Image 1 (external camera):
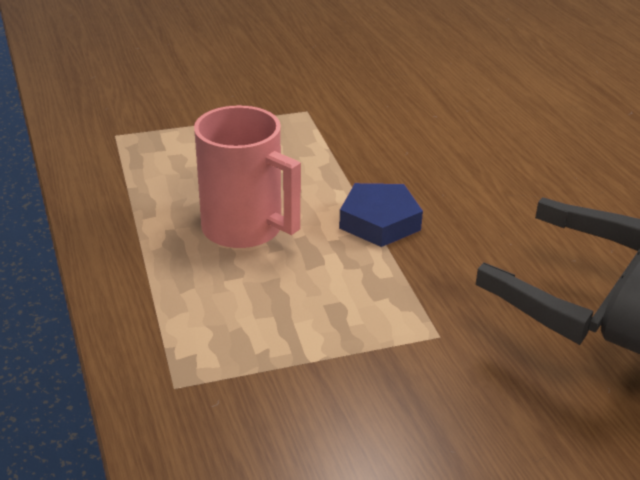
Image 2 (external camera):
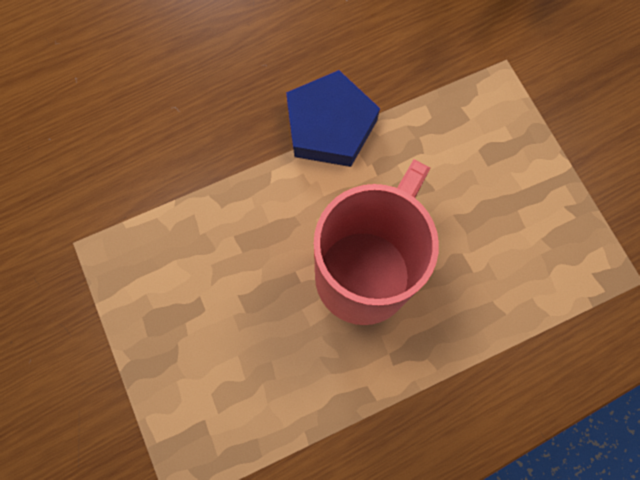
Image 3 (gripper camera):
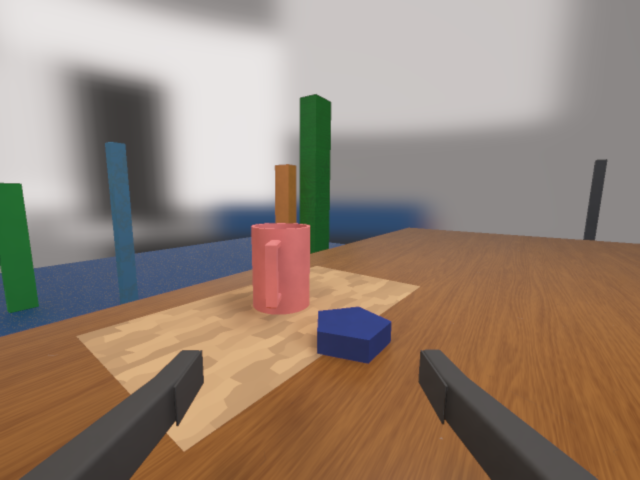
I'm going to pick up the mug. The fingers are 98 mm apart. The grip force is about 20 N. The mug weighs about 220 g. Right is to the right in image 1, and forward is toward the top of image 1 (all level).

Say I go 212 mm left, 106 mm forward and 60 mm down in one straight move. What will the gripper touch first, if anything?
The table
